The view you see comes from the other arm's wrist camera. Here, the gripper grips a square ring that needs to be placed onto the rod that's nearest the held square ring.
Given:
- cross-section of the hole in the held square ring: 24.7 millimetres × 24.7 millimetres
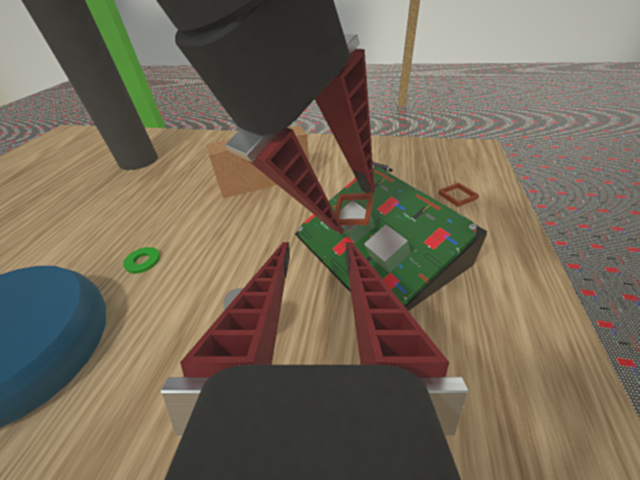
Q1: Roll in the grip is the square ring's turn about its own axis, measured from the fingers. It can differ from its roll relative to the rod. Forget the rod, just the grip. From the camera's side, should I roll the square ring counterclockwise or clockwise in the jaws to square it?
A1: clockwise
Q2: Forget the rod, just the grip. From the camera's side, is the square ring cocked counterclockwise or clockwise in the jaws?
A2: counterclockwise
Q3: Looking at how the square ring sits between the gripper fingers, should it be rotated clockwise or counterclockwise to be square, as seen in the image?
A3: Clockwise
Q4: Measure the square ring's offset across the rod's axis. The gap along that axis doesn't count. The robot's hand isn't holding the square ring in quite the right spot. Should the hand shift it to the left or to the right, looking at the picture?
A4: It should shift it to the left.
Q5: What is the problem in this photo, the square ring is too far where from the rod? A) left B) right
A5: B
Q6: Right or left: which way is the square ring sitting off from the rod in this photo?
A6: right
